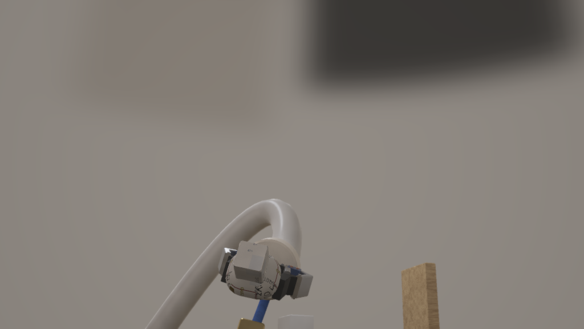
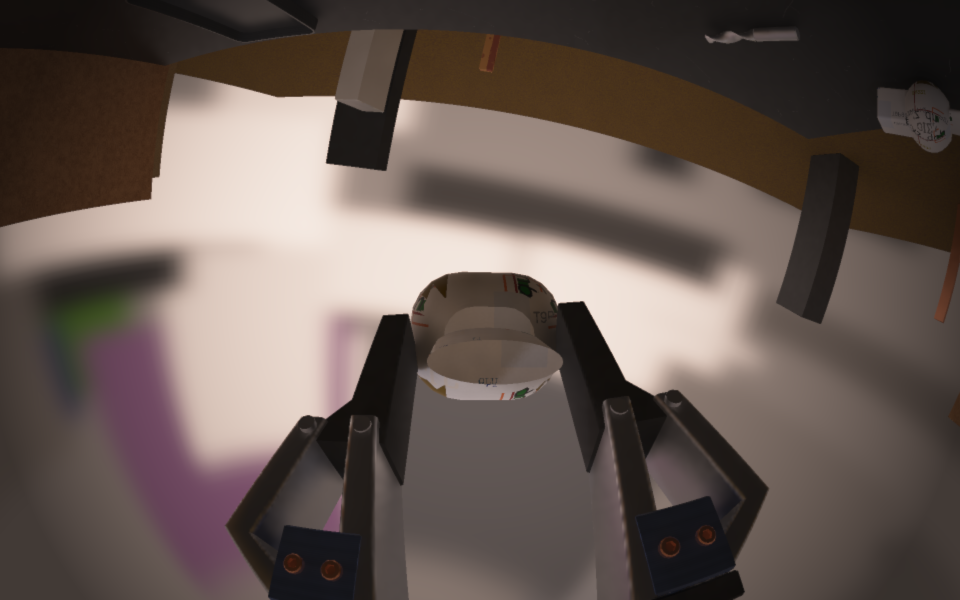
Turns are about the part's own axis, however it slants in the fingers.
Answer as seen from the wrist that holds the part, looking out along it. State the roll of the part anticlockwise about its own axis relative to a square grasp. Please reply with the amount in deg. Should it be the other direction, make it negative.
-5
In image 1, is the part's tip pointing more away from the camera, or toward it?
toward
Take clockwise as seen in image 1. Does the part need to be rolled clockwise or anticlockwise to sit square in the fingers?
clockwise
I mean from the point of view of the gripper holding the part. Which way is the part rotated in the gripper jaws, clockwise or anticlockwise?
clockwise
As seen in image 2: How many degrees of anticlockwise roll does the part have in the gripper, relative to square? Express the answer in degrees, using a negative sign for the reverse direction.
-5
